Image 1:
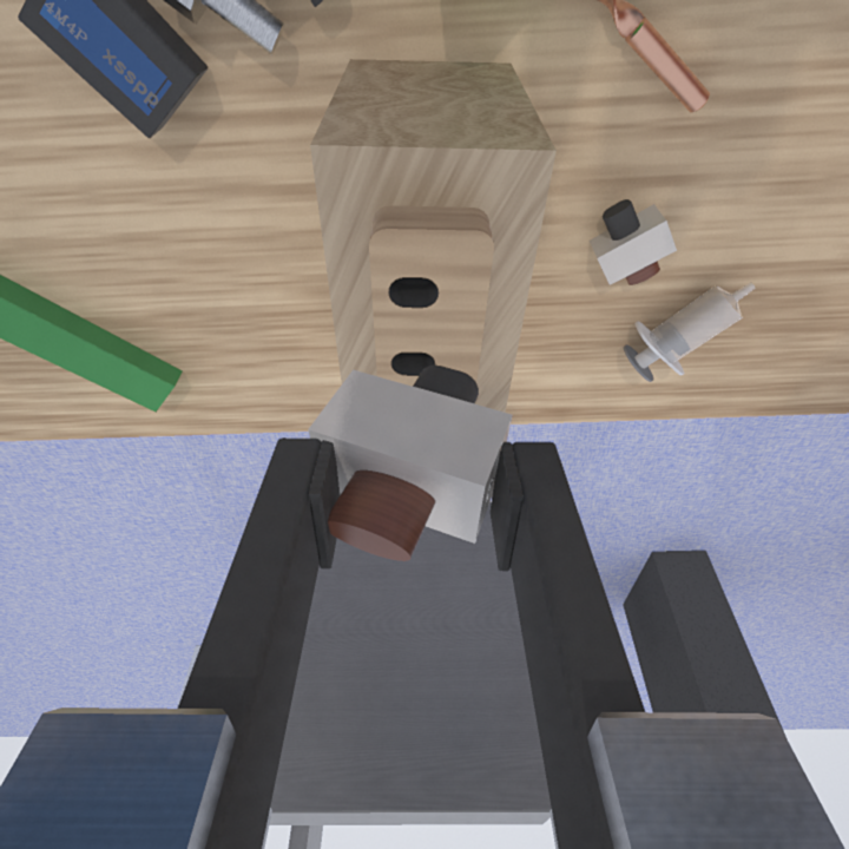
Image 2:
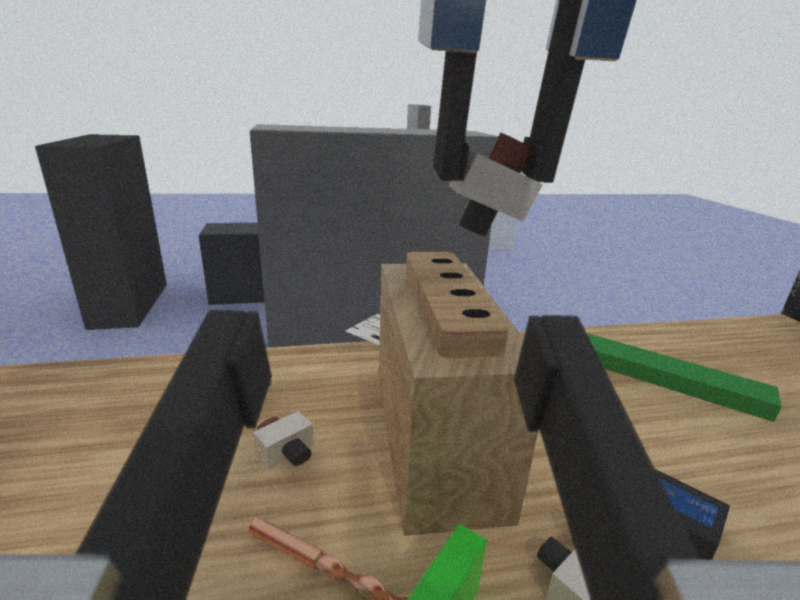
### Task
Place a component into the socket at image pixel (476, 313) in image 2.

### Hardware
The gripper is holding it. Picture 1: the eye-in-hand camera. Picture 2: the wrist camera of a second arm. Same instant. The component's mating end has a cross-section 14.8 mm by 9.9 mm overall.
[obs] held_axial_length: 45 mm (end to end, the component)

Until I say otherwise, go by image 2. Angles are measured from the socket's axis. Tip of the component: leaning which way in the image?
Left
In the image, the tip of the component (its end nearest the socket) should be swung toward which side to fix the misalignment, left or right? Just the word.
right
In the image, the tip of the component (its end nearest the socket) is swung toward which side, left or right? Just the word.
left
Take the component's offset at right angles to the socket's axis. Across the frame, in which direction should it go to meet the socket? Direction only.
right
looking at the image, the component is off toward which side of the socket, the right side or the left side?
the left side
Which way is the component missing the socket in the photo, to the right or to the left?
It's missing it to the left.
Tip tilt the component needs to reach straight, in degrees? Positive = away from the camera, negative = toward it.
+8°
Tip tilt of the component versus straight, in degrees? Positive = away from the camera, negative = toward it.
-8°
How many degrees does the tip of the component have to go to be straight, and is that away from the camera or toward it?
8°, away from the camera
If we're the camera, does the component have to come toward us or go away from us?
away from us
